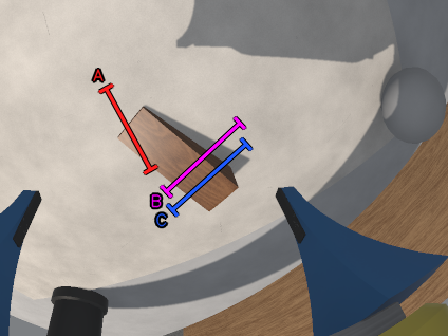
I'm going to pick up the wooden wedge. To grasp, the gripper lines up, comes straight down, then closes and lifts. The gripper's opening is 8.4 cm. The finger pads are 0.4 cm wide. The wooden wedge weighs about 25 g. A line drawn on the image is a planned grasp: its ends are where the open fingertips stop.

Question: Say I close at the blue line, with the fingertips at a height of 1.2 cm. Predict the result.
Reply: It's held firmly, and lifts cleanly.
